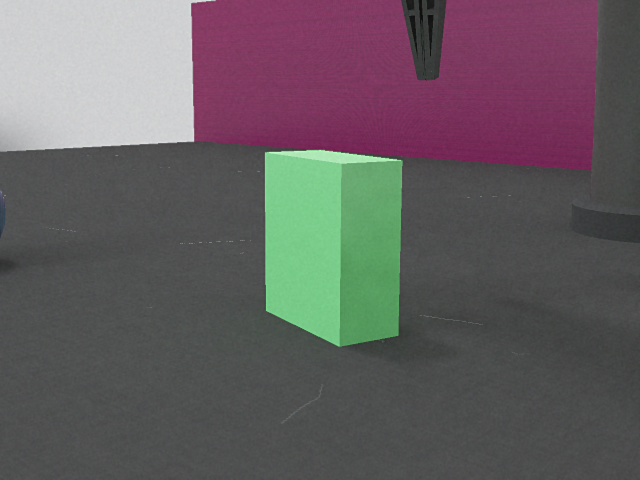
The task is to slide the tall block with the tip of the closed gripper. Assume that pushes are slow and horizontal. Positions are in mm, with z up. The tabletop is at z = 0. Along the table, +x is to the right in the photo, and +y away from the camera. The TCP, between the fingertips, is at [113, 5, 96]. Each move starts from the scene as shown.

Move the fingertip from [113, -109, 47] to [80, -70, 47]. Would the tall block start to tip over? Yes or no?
No

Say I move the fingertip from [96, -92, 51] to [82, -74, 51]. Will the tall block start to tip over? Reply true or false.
false

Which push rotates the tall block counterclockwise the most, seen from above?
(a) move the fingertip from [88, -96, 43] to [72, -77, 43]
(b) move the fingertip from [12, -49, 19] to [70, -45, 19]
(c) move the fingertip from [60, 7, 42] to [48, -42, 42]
(c)
